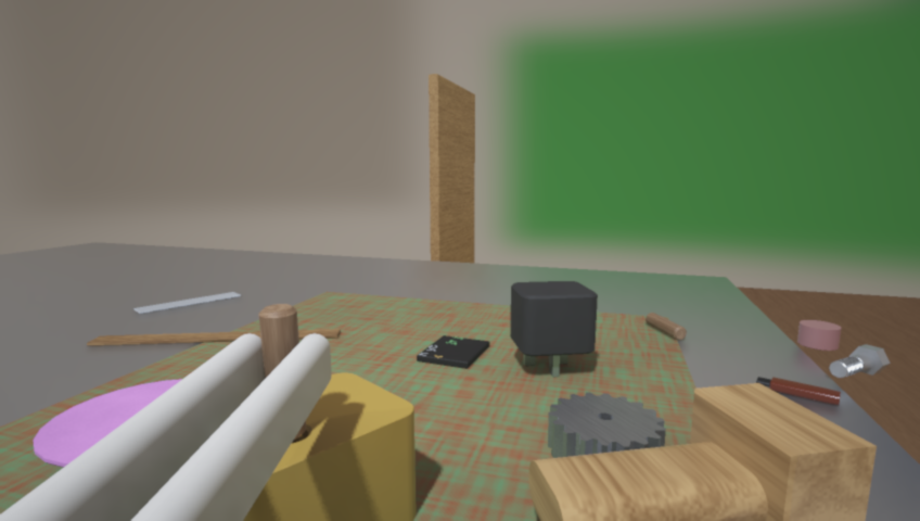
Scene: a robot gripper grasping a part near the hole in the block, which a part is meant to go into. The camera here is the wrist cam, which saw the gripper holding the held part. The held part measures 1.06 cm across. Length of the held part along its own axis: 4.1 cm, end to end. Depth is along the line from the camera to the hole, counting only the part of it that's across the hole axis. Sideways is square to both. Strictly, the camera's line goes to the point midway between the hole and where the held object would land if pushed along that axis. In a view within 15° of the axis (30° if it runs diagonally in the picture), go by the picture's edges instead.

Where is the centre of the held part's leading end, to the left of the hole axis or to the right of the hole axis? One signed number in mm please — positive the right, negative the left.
-0.5
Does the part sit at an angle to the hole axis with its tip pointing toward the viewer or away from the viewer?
away
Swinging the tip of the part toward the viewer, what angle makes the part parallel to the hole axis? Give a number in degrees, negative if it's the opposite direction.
2.7
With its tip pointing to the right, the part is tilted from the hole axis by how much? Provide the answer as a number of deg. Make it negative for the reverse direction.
1.2
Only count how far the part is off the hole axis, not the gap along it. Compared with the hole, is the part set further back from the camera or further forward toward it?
Further forward
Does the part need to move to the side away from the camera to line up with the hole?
Yes
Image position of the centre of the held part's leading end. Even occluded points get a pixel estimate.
(288, 434)
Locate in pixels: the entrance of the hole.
(290, 433)
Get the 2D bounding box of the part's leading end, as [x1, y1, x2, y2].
[275, 427, 302, 441]
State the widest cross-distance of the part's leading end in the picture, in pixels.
28 px
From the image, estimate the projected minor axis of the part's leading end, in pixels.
13 px
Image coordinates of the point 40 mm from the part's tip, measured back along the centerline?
(277, 311)
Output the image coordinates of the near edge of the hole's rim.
(290, 441)
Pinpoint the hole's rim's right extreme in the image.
(308, 430)
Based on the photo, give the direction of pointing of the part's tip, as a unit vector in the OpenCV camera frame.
[0.00, 0.98, 0.22]
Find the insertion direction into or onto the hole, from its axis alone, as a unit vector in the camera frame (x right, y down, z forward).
[0.00, 0.99, 0.17]
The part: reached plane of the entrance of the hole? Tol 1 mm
yes
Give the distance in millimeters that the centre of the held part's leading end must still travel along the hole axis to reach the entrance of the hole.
0.4 mm
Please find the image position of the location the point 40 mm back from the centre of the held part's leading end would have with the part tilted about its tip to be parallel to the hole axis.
(280, 309)
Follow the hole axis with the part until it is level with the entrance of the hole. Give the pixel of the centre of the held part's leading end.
(288, 435)
